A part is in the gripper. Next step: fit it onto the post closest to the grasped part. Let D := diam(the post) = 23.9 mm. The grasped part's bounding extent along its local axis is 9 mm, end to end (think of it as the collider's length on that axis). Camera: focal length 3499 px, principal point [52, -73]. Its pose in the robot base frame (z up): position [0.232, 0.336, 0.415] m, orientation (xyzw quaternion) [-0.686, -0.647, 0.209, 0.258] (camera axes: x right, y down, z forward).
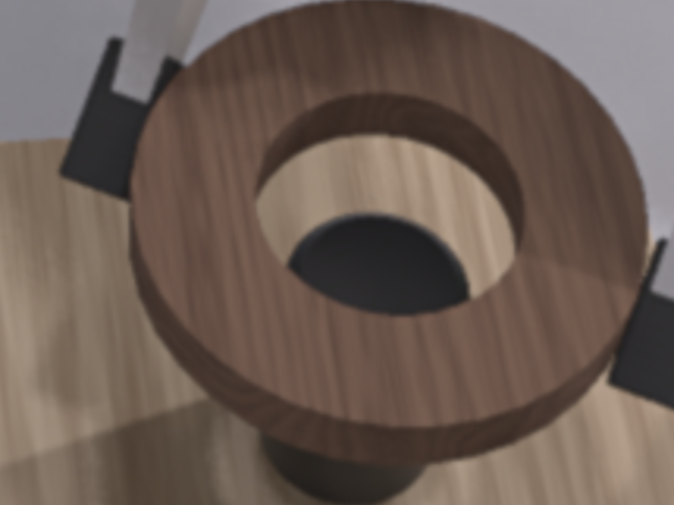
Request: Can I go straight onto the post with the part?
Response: Yes. It's lined up and straight, so slide it straight on.

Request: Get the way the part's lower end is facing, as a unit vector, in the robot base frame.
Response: [0.00, 0.01, -1.00]

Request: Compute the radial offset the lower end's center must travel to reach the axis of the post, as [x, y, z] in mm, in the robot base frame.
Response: [-0.7, 0.9, 0.0]

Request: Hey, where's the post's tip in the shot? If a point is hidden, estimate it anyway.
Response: [379, 281]

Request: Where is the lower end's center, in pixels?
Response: [381, 244]

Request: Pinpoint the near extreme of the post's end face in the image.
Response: [364, 346]

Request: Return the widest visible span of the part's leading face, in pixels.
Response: 511 px

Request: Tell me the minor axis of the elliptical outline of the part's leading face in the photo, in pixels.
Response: 418 px

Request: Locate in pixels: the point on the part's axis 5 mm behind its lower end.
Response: [386, 221]

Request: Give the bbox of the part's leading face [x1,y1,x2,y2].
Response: [127, 41, 635, 466]

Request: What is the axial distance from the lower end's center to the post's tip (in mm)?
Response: 9.5 mm

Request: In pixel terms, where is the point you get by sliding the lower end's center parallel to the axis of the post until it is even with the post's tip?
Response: [372, 286]

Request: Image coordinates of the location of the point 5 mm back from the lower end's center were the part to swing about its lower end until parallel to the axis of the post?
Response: [386, 222]

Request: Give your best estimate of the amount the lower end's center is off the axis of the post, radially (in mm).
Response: 1.1 mm
